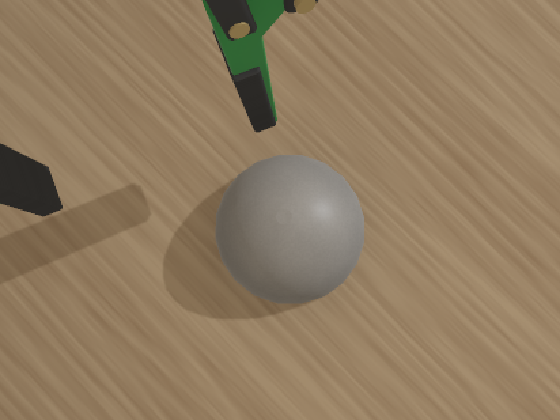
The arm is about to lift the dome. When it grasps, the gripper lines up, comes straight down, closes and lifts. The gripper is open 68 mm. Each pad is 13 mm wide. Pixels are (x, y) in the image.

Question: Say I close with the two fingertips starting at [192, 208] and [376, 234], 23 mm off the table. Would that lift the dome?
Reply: No
